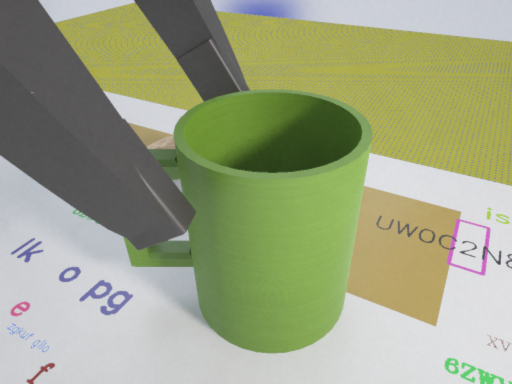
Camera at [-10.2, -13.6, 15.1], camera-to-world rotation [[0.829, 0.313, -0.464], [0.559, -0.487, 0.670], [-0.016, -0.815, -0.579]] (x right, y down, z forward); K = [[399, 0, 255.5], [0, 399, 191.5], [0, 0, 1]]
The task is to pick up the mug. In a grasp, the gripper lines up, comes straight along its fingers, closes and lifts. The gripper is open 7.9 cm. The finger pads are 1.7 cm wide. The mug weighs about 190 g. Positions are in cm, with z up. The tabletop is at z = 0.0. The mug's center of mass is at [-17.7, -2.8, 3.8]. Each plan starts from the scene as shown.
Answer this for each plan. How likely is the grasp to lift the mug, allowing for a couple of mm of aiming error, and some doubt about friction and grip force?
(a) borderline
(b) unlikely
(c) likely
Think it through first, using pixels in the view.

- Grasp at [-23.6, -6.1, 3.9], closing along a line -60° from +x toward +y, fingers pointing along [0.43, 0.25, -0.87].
Open fingertips: [61, 290] and [132, 173]
Their height above the table: 3.9 cm
Way in: clear.
Between the pads: nothing. They close 0.5 cm to the side of it.
Answer: b

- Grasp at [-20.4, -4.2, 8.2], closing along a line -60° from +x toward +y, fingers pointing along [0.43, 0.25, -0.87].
Open fingertips: [143, 196] and [196, 95]
Their height above the table: 8.2 cm
Way in: clear.
The fingers overlap it by 0.4 cm from their tips.
They meet a corner or a slope.
That's too steep for friction to hold.
Answer: b

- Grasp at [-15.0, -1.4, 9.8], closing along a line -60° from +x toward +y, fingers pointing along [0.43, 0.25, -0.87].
Open fingertips: [358, 158] and [333, 62]
Their height above the table: 9.8 cm
Way in: clear.
Between the pads: nothing. They close 0.8 cm short of it.
Answer: b

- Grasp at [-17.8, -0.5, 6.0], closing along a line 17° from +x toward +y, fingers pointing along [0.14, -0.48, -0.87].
Open fingertips: [200, 149] and [375, 174]
Their height above the table: 6.0 cm
Way in: clear.
The fingers overlap it by 3.1 cm from their tips.
Width at the pads: 6.4 cm
Once gripped, the pads press on it about 15° from head-on.
Weight: about 190 g
Center of mass: [256, 228]
The pads can hold that.
Answer: c

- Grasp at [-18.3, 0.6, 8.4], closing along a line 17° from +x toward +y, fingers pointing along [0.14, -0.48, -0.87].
Open fingertips: [202, 89] and [382, 108]
Their height above the table: 8.4 cm
Way in: clear.
The fingers overlap it by 0.4 cm from their tips.
They meet a corner or a slope.
That's too steep for friction to hold.
Answer: b
